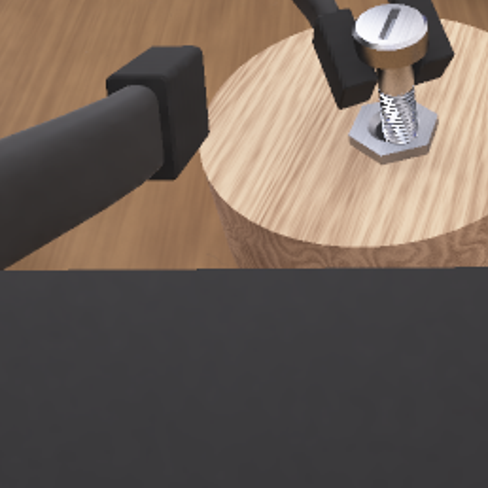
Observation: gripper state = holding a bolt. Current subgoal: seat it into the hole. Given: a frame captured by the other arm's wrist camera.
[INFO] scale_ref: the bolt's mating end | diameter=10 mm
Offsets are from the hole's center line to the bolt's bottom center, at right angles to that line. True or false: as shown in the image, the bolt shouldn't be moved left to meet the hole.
False

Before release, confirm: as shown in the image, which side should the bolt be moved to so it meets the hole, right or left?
Left

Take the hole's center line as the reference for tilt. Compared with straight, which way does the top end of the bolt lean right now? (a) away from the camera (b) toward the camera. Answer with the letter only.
b

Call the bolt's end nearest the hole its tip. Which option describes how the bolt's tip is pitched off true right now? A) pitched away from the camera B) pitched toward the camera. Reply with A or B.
A

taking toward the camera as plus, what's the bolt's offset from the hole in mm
+4.6 mm

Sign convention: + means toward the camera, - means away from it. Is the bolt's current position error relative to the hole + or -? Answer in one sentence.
The error is +.
